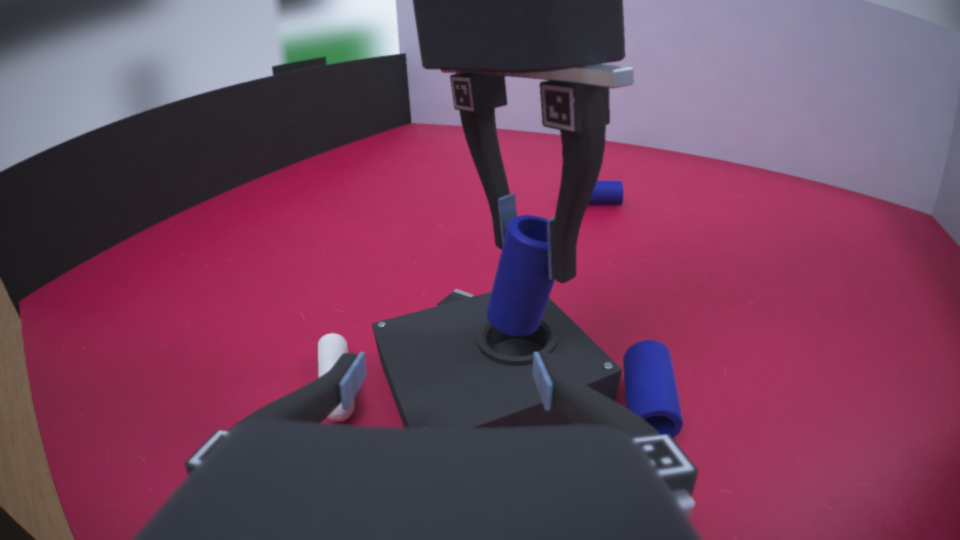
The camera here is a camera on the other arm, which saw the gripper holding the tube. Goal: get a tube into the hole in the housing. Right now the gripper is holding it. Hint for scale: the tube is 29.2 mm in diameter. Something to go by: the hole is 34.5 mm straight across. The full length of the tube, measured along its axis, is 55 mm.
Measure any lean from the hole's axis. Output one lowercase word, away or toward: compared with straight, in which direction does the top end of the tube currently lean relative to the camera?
toward

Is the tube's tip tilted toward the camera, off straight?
No.

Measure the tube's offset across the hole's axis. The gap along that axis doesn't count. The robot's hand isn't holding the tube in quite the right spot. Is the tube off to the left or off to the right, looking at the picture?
It's off to the left.

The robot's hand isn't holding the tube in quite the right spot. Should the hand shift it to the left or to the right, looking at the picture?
It should shift it to the right.

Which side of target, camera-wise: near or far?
Near.

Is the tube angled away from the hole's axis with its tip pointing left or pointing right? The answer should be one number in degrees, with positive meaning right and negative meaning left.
-13

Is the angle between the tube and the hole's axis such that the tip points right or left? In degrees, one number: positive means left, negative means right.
13

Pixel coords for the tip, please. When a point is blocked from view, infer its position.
(513, 317)

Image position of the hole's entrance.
(517, 333)

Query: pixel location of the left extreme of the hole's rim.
(486, 333)

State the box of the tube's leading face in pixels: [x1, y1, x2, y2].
[486, 299, 539, 336]

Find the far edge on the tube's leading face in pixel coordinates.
(513, 300)

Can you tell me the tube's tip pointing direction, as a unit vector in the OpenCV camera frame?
[-0.18, 0.80, 0.57]

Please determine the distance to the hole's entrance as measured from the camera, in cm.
24.4 cm

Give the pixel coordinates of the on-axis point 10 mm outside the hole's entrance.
(517, 319)

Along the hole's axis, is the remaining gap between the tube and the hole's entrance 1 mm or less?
No

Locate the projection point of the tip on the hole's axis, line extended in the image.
(517, 315)

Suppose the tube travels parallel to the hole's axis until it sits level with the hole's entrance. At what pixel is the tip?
(513, 335)

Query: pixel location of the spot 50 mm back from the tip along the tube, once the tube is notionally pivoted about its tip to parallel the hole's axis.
(512, 231)

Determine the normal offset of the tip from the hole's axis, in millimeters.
2.6 mm
